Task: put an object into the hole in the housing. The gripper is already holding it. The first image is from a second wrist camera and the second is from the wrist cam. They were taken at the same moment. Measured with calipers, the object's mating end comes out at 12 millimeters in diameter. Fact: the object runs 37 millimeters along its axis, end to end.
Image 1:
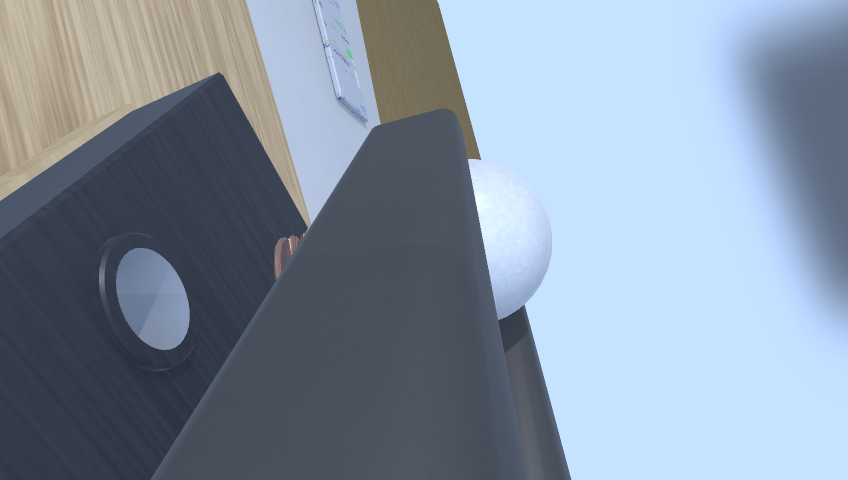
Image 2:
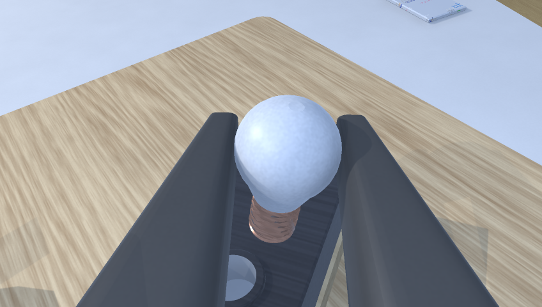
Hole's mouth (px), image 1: [155, 298]
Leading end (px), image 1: [288, 278]
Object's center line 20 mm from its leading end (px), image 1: [425, 250]
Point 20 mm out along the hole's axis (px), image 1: [291, 248]
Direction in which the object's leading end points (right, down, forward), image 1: [-0.98, 0.20, 0.10]
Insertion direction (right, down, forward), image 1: [-0.92, 0.32, 0.24]
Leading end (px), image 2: [271, 224]
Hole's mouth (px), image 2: [230, 277]
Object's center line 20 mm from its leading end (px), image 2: [283, 168]
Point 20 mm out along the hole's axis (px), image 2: [219, 229]
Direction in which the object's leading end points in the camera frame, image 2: [-0.13, 0.73, 0.67]
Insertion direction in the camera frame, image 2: [0.07, 0.74, 0.67]
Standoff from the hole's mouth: 12.0 mm
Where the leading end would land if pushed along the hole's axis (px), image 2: [274, 252]
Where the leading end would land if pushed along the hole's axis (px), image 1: [216, 303]

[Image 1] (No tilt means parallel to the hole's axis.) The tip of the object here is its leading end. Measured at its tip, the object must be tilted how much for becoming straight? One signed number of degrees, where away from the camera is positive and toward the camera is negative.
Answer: +8°

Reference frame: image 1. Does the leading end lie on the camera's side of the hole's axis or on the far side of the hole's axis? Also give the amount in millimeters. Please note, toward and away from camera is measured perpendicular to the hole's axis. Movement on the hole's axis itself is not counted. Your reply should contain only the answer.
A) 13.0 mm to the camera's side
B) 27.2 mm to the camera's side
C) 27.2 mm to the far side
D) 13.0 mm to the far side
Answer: D

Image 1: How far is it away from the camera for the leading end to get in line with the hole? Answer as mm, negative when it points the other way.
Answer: -13.0

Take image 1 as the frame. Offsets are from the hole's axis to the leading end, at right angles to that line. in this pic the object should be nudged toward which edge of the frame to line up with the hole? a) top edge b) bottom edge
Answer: a

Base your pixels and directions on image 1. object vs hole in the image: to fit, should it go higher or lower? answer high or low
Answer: high
